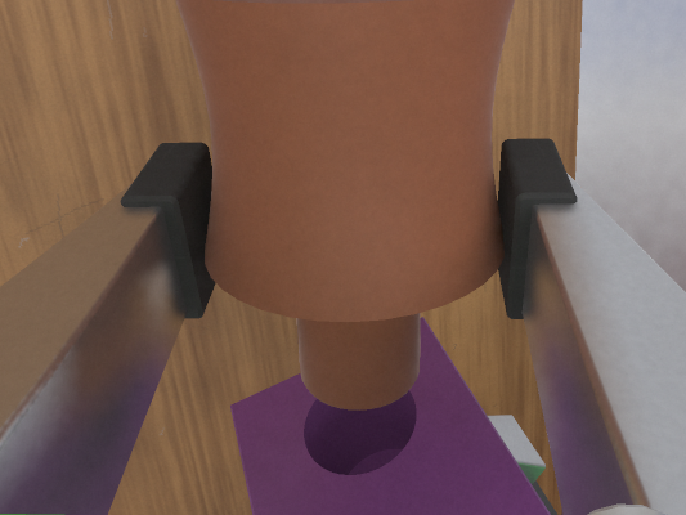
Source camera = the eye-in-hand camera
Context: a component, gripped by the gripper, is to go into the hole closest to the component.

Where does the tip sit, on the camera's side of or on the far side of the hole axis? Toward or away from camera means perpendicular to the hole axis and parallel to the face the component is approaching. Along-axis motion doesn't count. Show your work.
Tip at x=360, y=370, hole at x=359, y=419
Gap along the axis ≈ 13.0 mm
Pushed straight in, it lands at x=379, y=423
Its miss has a component of 11.4 px towards the camera
Scale that way ≈ 5.2 px/mm
Offset = 11.4 / 5.2 = 2.2 mm
=> Camera's side
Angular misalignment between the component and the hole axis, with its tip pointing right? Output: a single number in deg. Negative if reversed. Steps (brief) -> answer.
Tip at x=360, y=370
50 mm back along its center line: x=349, y=39
If it were straight, that would be at x=257, y=73
The difference has a component of 104.0 px right
At about 8.37 px/mm, that's 104.0 / 8.37 = 12.4 mm
Its rear end leans asin(12.4 / 50) = 14° that way, so its tip points left
=> -14
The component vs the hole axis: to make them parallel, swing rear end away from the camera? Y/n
No
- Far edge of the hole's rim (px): x=345, y=377
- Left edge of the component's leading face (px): x=304, y=380
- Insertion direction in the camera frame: [0.21, 0.84, 0.50]
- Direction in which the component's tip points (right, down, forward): [0.02, 0.95, 0.32]
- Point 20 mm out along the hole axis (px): x=328, y=335
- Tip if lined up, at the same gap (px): x=340, y=366
